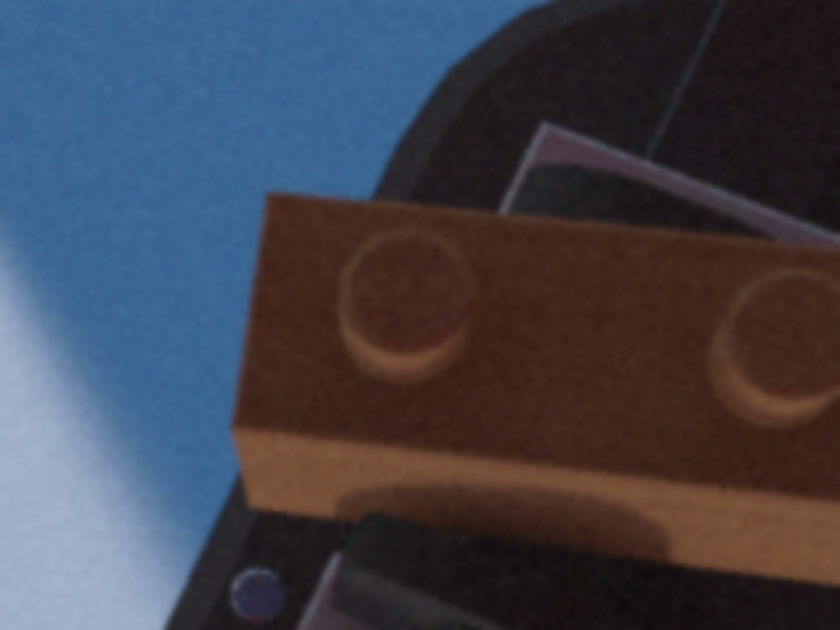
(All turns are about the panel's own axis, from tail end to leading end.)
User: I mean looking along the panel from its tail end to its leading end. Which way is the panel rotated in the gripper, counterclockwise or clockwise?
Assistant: Clockwise
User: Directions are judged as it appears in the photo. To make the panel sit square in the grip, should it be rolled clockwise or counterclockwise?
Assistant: Clockwise
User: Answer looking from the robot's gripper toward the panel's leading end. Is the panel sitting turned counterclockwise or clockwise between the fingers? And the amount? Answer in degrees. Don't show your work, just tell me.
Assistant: Clockwise, 17.1°
